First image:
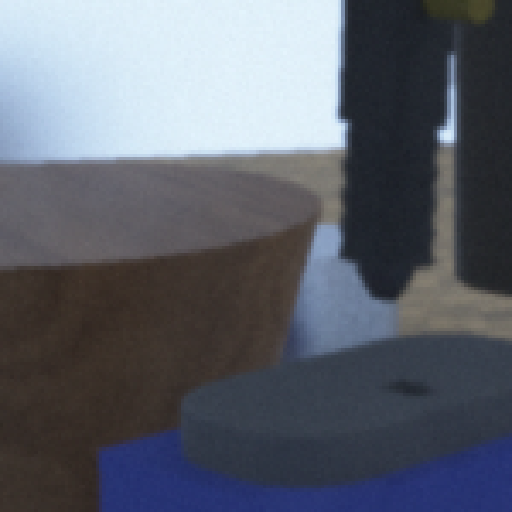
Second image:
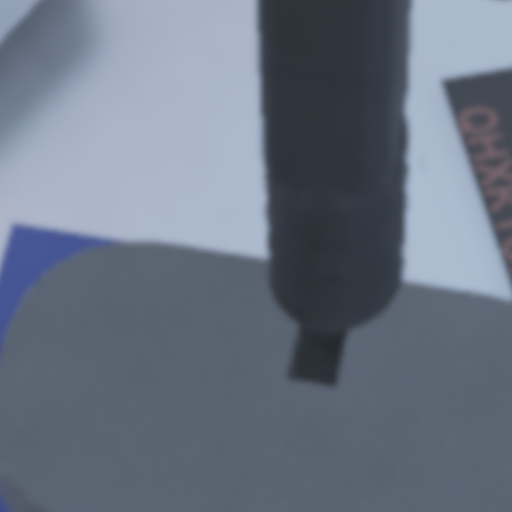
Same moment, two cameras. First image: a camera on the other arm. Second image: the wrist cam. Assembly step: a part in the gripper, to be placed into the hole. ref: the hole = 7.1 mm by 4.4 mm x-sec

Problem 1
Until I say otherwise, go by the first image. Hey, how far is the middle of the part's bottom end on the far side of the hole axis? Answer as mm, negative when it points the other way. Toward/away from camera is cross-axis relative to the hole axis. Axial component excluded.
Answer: 1
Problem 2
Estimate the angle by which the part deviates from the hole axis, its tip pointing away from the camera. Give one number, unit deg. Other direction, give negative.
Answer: -0.6
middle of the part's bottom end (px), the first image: (384, 299)
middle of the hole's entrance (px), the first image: (409, 388)
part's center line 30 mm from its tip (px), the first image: (395, 64)
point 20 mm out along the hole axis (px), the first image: (408, 234)
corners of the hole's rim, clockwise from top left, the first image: (377, 386), (402, 379), (440, 389), (416, 396)
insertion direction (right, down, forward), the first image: [-0.02, 0.99, 0.17]
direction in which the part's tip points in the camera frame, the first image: [-0.07, 0.99, 0.15]
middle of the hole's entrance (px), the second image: (318, 348)
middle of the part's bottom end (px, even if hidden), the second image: (336, 303)
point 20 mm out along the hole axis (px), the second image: (326, 210)
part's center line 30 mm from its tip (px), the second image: (336, 53)
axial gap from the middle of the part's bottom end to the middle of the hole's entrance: 11 mm
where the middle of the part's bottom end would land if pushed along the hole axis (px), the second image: (331, 378)
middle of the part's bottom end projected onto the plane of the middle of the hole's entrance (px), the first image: (384, 386)
